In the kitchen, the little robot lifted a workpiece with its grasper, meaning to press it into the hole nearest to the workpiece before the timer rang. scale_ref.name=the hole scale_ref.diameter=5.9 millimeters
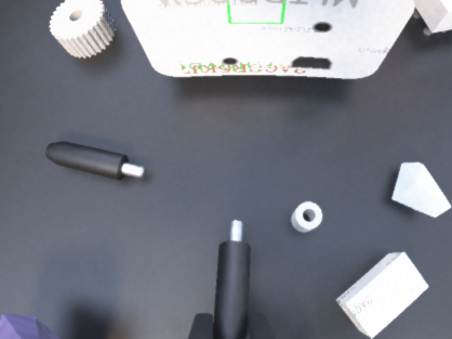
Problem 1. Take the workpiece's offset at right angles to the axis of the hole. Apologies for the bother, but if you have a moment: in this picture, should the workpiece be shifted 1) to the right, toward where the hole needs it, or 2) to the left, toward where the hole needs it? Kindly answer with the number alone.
2
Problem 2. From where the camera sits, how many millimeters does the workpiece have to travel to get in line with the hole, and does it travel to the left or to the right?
2.8 mm, to the left
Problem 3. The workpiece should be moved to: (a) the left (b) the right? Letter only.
a
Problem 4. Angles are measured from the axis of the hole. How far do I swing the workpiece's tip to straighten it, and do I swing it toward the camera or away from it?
21.0°, toward the camera
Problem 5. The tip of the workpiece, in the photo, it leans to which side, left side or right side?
right
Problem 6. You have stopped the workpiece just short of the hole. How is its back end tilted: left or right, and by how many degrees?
Left, 2.4°
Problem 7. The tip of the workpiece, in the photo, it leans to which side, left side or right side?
right
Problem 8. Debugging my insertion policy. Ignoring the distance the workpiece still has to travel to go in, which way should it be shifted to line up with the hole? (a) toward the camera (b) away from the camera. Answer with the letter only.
a
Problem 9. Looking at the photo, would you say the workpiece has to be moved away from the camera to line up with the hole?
No
